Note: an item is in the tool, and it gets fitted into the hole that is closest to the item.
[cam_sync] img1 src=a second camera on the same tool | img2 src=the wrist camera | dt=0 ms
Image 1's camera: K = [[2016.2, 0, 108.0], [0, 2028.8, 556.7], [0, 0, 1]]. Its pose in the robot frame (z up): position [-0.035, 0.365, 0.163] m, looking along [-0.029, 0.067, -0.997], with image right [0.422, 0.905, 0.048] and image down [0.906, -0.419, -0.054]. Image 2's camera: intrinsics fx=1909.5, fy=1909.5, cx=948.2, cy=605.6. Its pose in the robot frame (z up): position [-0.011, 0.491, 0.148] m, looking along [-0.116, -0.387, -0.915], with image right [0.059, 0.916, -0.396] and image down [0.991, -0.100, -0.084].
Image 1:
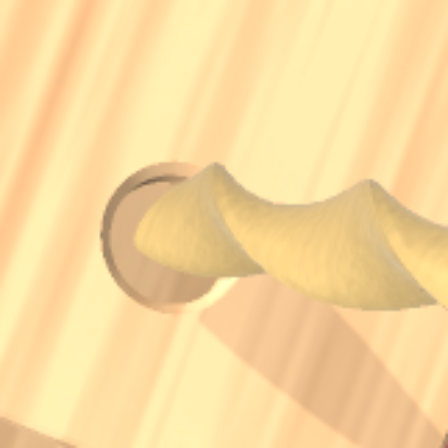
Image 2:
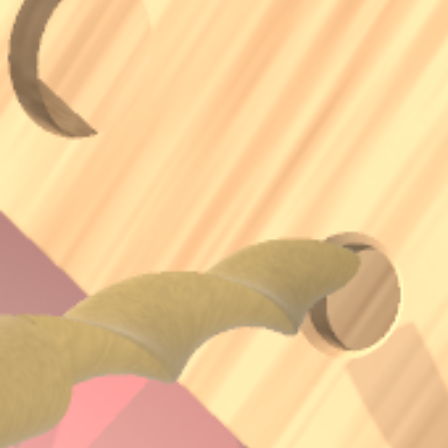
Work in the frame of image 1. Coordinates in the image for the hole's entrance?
(175, 237)
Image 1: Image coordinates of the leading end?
(176, 214)
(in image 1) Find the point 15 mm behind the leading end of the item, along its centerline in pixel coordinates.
(288, 232)
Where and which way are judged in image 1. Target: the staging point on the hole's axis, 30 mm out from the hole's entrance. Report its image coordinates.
(293, 149)
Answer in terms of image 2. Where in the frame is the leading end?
(321, 274)
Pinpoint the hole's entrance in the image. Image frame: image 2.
(347, 295)
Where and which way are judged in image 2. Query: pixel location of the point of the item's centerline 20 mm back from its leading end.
(201, 314)
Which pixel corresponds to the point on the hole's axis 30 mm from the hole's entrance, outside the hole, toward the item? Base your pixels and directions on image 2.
(81, 229)
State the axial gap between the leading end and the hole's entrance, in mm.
3
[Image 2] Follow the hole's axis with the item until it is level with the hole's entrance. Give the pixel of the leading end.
(345, 281)
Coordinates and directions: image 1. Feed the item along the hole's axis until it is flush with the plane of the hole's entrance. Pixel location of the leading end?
(166, 222)
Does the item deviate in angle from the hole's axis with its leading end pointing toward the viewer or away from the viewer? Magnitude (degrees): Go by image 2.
14° away
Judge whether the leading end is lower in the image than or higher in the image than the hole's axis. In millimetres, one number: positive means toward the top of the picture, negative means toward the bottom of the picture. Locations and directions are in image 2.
1
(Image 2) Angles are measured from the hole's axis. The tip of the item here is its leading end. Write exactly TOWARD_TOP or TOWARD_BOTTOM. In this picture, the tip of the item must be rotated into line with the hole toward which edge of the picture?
TOWARD_BOTTOM
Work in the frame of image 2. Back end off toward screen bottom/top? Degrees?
Toward screen bottom, 14°
